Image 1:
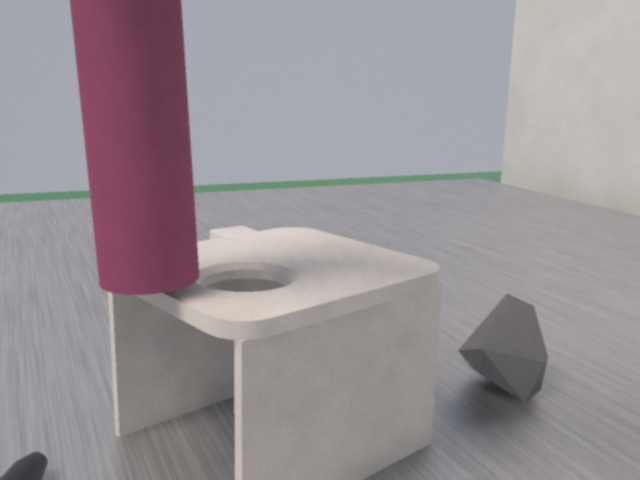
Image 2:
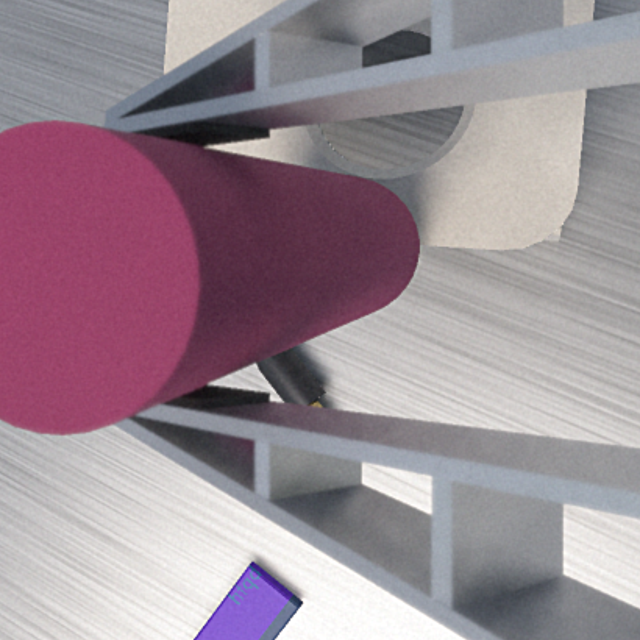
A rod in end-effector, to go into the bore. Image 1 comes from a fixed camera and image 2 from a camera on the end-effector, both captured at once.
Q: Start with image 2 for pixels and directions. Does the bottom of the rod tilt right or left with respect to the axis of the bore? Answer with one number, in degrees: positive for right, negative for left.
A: 1
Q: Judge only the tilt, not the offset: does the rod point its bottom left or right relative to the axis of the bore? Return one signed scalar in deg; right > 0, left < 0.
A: 1
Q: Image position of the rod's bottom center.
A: [343, 247]
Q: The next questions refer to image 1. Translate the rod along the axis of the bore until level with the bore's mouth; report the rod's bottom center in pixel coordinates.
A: [150, 290]
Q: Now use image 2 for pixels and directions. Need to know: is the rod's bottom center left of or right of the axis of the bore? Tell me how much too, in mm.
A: Left, 7.2 mm
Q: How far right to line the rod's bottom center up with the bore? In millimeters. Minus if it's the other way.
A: 7.2
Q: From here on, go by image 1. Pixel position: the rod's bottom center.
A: [150, 279]
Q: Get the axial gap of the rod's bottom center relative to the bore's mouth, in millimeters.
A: 3.2 mm
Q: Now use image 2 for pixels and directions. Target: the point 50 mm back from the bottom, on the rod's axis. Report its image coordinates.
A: [277, 254]
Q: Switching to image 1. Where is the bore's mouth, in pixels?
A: [246, 275]
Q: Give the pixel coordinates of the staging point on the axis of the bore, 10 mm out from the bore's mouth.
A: [246, 243]
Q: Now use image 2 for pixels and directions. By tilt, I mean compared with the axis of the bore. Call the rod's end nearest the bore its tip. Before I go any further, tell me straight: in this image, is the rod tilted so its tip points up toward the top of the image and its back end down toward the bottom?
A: Yes
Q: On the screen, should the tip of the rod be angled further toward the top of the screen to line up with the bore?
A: No
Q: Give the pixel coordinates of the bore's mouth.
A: [386, 96]
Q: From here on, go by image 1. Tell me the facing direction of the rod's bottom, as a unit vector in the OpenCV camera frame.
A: [0.02, 0.97, 0.24]
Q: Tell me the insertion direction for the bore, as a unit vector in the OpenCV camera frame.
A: [-0.02, 0.97, 0.24]
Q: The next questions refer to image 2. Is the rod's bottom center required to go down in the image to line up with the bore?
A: No
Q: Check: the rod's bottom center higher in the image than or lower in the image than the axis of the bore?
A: Lower
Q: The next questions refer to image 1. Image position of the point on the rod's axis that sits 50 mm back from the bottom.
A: [134, 95]
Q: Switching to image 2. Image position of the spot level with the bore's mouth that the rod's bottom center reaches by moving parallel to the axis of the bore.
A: [346, 247]
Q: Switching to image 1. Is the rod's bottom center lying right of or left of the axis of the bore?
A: Left
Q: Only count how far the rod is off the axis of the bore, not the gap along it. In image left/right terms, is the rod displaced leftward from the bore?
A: Yes
